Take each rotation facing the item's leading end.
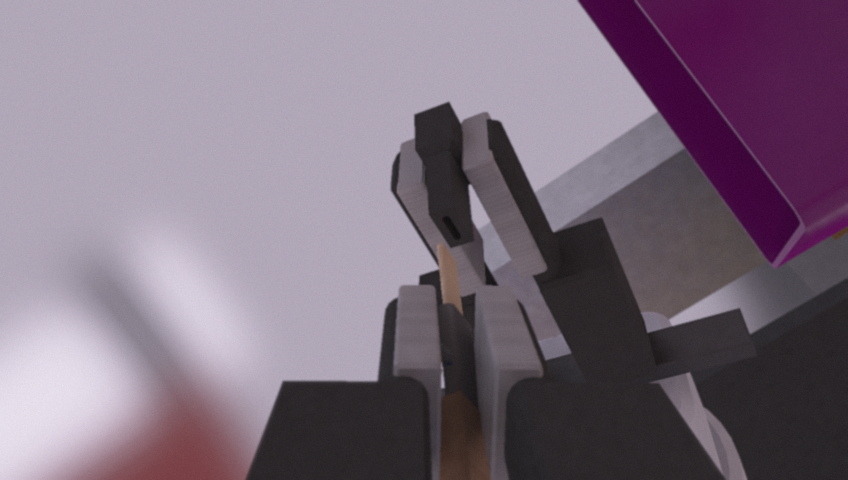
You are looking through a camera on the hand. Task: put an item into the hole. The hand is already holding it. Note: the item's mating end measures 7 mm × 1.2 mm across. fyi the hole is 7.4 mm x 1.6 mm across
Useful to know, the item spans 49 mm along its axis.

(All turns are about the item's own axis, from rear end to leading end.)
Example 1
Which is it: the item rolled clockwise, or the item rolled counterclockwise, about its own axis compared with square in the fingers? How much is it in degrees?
clockwise, 26°
